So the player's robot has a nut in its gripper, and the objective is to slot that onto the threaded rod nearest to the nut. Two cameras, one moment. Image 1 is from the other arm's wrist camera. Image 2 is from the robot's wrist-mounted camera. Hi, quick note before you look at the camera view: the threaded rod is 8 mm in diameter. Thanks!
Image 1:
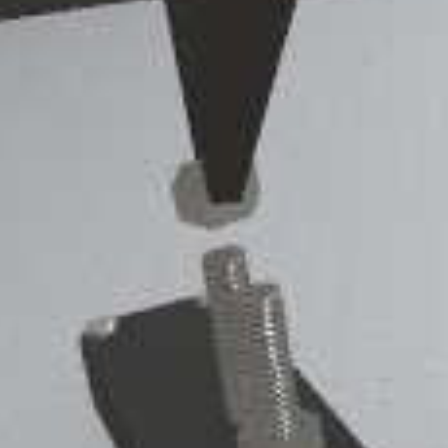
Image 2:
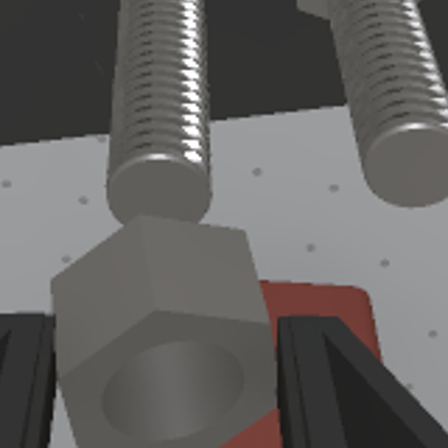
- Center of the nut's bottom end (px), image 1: [220, 207]
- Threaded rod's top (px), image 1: [223, 254]
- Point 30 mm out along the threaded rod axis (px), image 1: [196, 85]
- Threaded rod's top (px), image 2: [158, 198]
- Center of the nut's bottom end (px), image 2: [156, 289]
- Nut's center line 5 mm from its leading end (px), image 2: [168, 362]
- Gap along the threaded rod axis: 8.3 mm
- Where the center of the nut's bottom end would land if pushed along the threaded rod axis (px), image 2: [158, 190]
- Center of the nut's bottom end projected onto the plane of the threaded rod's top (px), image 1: [227, 253]

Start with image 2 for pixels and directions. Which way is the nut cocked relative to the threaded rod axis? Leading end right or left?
Left

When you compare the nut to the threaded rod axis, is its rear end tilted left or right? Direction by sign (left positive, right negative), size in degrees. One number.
-10

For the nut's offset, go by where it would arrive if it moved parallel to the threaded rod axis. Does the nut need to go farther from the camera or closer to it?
Farther from the camera, by 0.7 mm.

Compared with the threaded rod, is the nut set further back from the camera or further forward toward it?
Further forward

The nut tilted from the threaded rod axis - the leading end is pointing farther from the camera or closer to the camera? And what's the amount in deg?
Closer, 3°

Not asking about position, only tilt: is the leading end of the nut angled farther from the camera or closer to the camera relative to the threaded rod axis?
Closer
